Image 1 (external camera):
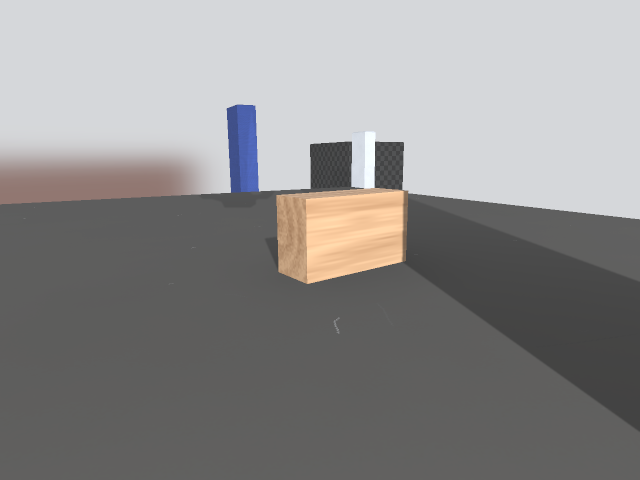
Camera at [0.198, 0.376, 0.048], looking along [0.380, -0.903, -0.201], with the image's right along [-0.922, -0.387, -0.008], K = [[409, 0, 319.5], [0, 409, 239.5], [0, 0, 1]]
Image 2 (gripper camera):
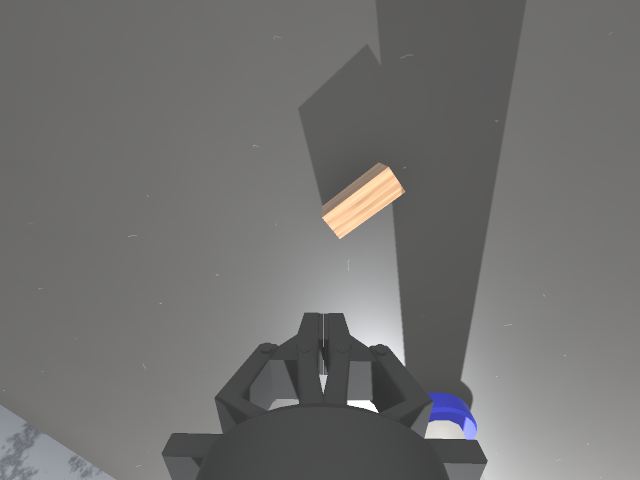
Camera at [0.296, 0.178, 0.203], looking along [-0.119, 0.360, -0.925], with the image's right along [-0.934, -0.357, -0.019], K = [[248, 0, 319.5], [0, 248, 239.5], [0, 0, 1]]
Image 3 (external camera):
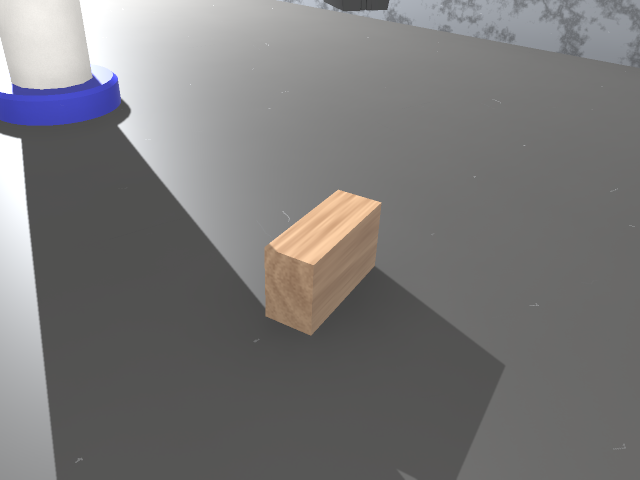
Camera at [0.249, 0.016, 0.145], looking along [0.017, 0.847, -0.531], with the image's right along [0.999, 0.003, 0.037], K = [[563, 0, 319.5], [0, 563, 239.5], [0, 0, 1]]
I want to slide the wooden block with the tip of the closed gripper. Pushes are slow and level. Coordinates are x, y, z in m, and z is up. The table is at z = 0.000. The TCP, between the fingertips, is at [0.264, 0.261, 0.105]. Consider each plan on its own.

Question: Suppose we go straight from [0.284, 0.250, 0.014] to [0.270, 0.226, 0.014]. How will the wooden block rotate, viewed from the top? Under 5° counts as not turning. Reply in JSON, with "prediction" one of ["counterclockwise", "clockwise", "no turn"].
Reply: {"prediction": "no turn"}

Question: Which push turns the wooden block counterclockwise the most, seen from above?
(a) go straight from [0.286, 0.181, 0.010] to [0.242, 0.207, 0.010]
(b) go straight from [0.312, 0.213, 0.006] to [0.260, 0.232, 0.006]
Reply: (b)
